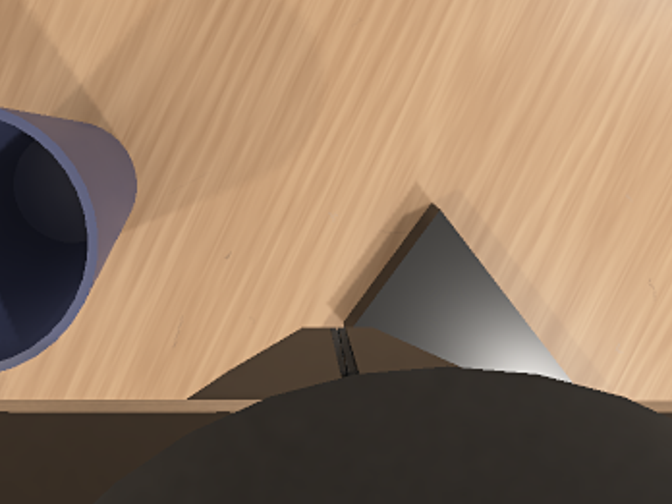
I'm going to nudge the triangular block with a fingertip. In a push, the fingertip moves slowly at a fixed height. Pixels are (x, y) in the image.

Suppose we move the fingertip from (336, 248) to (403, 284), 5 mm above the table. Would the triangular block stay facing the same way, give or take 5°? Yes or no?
Yes
